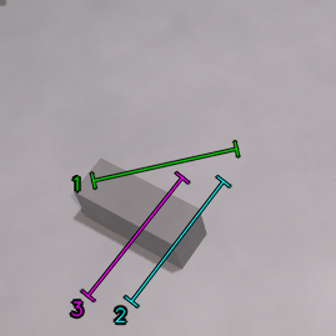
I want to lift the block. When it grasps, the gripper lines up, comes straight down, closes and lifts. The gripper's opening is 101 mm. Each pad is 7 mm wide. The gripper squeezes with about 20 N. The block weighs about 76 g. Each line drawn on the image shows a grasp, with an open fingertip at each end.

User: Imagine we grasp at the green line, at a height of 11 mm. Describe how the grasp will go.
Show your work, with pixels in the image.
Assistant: Open fingertips: (93, 180) and (236, 148)
Way in: clear.
The fingers overlap it by 24 mm from their tips.
They only catch its edge, so the first finger pushes it aside.
Answer: A finger catches its edge, and pushes it aside.
